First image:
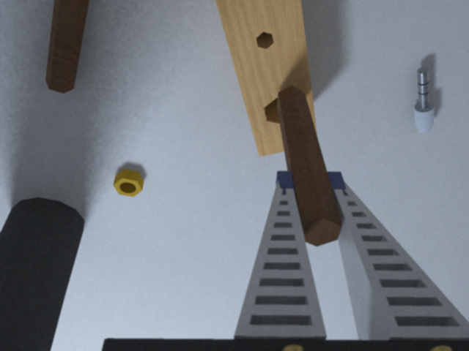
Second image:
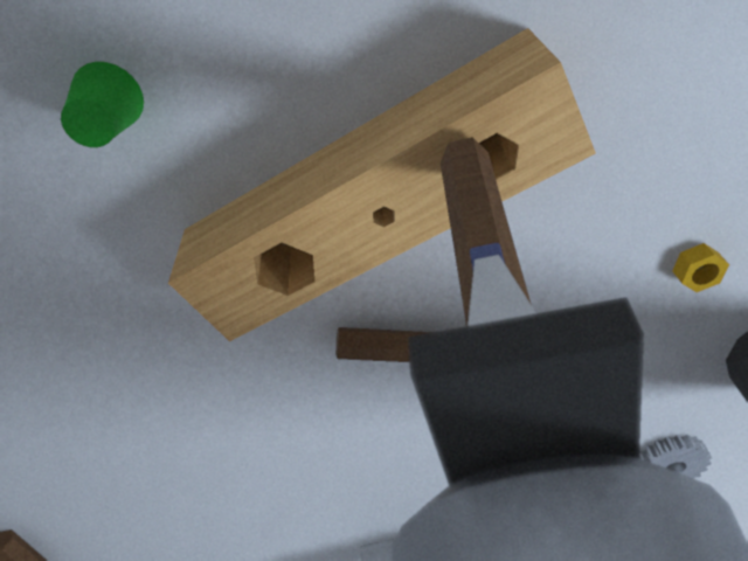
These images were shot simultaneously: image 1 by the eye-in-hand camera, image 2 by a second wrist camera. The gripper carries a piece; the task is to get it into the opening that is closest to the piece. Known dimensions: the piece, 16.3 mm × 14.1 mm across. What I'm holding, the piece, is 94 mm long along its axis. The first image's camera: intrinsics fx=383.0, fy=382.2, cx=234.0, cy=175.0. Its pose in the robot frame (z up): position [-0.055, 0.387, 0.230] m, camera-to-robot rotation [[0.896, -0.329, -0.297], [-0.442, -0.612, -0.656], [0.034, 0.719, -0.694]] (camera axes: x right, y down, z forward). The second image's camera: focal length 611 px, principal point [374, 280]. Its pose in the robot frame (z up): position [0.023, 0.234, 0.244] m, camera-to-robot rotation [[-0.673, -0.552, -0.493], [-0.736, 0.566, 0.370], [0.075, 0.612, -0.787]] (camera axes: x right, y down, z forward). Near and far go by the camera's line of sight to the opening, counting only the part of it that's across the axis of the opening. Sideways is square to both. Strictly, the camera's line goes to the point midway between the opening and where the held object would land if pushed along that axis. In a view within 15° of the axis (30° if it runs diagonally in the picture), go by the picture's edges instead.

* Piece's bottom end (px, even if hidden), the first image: [290, 98]
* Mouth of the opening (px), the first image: [279, 111]
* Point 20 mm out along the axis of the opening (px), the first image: [283, 134]
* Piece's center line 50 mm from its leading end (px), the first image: [303, 156]
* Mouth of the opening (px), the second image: [493, 158]
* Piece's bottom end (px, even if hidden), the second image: [463, 157]
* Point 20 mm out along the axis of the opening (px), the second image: [508, 186]
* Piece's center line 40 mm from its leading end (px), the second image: [479, 228]
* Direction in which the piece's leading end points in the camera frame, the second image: [0.00, -0.66, 0.75]
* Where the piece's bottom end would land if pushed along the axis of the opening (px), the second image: [462, 154]
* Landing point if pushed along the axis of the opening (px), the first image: [289, 96]
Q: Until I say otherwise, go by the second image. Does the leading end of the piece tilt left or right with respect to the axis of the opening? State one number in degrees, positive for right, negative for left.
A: 5
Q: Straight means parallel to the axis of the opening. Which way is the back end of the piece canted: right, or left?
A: It's canted left.
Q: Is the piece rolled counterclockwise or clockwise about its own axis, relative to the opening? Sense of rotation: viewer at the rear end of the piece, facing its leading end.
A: Clockwise
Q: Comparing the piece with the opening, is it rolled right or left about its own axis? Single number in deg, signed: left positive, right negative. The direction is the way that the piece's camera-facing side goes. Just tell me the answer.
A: -15
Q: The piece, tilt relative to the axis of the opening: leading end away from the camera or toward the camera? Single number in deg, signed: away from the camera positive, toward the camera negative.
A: -1
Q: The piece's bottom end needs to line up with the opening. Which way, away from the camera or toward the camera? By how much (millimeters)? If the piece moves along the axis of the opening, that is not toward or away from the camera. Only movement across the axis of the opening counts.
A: Away, 6.7 mm
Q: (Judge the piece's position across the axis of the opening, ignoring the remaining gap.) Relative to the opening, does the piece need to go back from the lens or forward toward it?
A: Back from the lens, 6.7 mm.
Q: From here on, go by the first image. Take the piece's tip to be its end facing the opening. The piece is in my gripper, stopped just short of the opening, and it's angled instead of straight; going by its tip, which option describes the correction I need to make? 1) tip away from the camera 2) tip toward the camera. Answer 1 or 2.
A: 2
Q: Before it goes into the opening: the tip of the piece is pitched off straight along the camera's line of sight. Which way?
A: Away from the lens
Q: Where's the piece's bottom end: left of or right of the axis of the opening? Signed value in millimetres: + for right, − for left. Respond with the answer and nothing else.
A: 7.3
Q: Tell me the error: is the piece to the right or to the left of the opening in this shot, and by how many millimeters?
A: To the right, 7.3 millimeters
